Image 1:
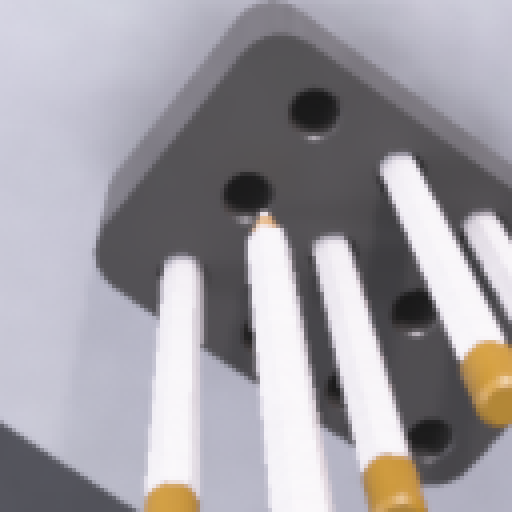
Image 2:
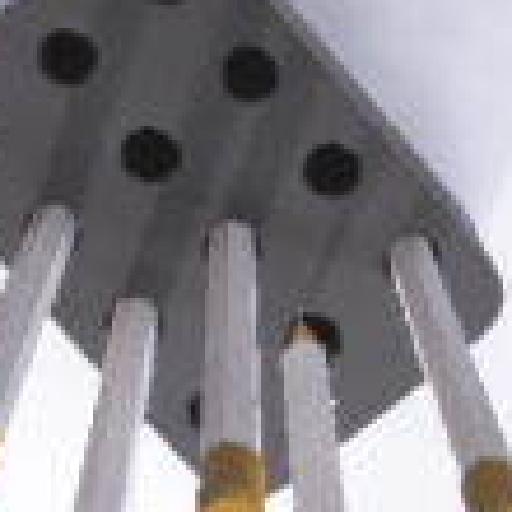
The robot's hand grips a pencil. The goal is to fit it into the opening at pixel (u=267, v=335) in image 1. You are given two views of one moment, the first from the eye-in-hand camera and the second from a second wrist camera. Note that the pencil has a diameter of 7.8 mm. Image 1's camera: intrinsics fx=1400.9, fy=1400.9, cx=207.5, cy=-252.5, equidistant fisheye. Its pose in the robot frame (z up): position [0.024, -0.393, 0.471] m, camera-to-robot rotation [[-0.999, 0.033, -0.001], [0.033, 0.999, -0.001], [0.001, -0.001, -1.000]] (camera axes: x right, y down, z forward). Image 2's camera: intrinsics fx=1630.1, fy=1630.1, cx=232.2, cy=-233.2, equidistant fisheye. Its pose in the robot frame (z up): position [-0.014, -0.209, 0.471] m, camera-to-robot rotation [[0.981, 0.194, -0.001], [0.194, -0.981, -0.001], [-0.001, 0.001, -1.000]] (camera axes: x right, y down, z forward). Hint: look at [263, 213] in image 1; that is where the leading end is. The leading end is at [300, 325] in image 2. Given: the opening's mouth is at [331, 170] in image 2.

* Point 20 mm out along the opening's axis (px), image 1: [272, 376]
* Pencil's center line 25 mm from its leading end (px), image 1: [269, 257]
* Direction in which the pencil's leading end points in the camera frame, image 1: [0.00, 0.00, 1.00]
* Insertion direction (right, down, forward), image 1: [0.00, 0.00, 1.00]
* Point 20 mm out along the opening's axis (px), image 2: [338, 201]
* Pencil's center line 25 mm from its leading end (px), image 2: [306, 377]
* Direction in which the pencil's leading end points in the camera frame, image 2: [0.00, 0.00, 1.00]
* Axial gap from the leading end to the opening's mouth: 2 mm
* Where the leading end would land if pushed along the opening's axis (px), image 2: [299, 321]
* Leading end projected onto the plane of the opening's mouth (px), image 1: [263, 210]
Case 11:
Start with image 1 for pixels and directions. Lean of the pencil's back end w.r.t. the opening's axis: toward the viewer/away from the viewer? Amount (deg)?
0°
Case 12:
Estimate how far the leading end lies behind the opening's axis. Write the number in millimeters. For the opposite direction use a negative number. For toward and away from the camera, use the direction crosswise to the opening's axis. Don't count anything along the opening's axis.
-28
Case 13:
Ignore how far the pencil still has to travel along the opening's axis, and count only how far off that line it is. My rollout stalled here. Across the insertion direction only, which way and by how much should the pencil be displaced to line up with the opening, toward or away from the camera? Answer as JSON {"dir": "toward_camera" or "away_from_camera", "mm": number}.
{"dir": "away_from_camera", "mm": 28}
